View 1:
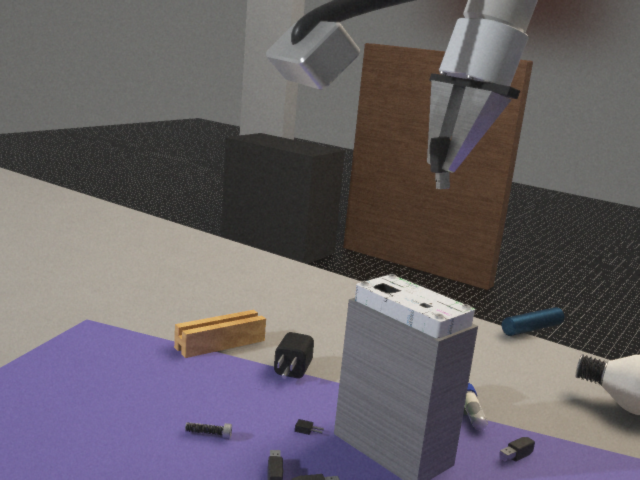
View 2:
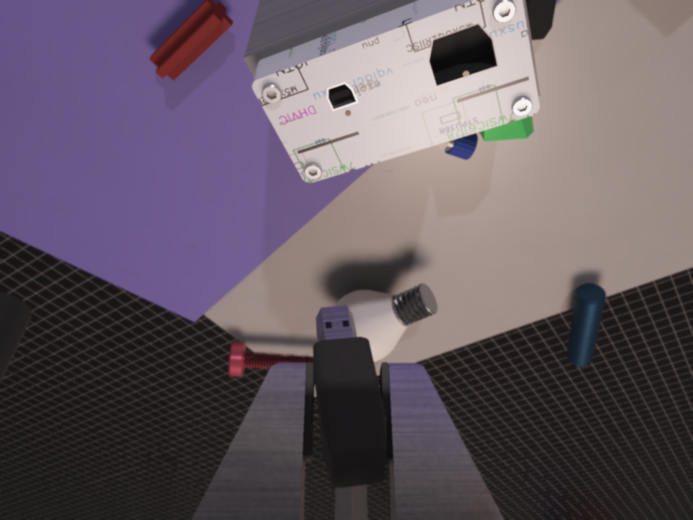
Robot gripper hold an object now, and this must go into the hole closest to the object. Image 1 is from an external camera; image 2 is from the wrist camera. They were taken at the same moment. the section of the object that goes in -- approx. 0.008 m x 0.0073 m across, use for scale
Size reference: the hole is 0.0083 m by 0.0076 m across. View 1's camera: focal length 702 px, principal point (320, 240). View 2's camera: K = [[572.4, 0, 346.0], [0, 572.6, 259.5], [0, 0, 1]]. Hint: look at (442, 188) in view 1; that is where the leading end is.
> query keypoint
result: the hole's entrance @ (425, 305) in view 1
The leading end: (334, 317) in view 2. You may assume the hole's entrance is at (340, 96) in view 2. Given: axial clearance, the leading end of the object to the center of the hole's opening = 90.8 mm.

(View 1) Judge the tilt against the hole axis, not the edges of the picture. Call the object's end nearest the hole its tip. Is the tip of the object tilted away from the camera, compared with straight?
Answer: No

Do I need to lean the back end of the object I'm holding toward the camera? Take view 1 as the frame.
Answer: Yes.

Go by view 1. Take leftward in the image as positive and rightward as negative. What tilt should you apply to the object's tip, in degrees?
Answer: 11°

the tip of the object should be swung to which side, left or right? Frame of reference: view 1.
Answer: left

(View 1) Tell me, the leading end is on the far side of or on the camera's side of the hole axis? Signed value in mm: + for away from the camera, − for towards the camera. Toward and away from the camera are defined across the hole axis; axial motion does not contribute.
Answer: 0

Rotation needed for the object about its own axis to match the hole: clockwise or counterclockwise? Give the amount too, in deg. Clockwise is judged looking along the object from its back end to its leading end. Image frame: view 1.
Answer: 22° counterclockwise

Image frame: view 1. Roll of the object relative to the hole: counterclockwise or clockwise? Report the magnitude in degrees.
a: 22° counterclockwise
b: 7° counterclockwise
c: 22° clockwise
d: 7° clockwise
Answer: c

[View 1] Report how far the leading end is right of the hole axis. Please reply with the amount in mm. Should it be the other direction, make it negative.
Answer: 0

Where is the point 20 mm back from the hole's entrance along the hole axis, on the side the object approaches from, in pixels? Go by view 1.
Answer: (429, 280)

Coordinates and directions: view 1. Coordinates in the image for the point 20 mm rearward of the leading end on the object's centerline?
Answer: (441, 160)

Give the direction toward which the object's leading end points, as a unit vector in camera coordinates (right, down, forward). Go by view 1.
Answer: [0.09, 0.97, 0.22]

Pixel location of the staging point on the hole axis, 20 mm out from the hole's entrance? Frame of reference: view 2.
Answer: (339, 131)

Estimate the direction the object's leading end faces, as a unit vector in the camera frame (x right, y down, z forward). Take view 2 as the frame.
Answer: [-0.13, -0.62, 0.78]

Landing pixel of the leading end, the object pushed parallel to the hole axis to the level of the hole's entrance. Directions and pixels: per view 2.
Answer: (340, 96)

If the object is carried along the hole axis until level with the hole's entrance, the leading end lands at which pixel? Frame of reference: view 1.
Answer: (425, 305)

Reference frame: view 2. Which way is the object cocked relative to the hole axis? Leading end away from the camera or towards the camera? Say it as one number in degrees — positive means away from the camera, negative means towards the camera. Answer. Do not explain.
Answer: 8
